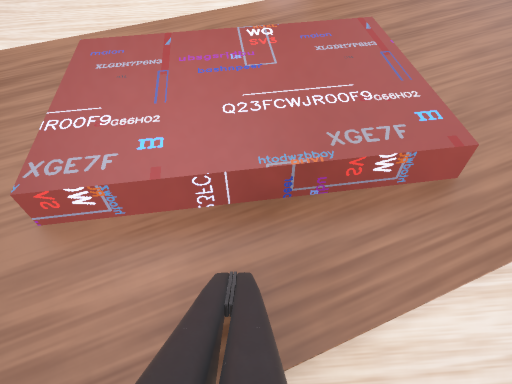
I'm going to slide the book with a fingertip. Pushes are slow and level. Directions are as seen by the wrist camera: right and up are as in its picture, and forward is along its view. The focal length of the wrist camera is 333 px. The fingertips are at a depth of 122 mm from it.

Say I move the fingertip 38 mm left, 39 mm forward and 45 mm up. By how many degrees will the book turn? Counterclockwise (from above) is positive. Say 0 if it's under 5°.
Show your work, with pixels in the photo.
The push goes from (233, 276) to (160, 163).
In the photo, it goes mostly up.
The center of mass is at (241, 98). Projected to the push's height, it's at (241, 106).
The push's line passes left of the center of mass.
Pushing up, left of the center of mass, turns it clockwise.
Answer: -13

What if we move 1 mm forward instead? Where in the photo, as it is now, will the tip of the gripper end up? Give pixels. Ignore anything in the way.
(235, 276)
